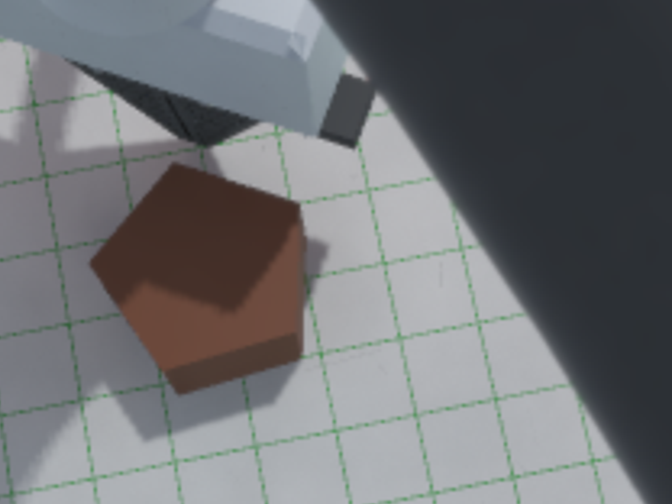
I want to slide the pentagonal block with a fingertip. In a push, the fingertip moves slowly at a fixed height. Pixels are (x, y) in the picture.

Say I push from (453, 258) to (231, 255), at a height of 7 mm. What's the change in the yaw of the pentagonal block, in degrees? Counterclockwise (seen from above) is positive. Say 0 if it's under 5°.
39
